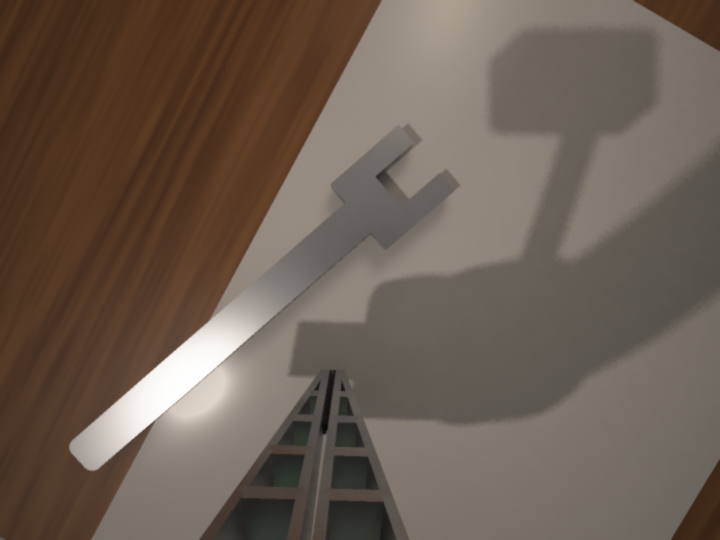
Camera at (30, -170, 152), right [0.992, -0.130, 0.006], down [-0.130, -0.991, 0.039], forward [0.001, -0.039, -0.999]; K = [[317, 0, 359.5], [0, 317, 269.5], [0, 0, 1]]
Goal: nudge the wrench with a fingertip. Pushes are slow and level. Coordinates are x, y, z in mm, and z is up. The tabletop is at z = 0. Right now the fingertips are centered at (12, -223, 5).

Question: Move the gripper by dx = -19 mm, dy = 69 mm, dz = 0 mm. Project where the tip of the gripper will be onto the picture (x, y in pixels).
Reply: (271, 232)

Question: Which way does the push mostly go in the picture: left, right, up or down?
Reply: up

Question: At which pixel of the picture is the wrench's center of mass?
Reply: (269, 296)

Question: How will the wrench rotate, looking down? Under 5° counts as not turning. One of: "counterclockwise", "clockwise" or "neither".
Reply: counterclockwise
